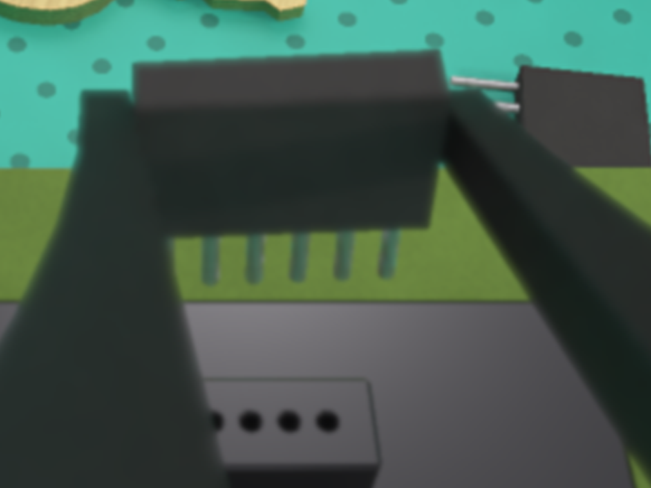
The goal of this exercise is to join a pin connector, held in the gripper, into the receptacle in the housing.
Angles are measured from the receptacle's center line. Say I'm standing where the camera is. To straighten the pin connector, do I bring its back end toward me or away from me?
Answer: Toward
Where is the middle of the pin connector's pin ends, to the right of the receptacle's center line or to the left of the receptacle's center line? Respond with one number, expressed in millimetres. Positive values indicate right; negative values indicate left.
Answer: 1.1
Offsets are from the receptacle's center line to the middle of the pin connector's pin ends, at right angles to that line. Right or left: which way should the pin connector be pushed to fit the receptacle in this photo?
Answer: It should be pushed to the left.
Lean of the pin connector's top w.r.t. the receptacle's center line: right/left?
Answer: Left
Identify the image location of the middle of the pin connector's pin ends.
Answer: (275, 276)
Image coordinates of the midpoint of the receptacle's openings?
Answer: (231, 421)
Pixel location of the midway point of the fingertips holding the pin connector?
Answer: (277, 112)
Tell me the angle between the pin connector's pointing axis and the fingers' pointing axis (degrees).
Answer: 56
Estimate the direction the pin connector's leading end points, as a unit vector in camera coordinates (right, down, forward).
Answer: [0.07, 0.69, 0.72]
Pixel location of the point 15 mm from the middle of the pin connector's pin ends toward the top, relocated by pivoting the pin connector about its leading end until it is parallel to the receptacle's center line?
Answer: (298, 172)
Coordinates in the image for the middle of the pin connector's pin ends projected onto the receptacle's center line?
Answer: (263, 269)
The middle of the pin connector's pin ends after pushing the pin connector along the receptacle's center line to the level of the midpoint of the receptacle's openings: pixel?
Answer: (242, 427)
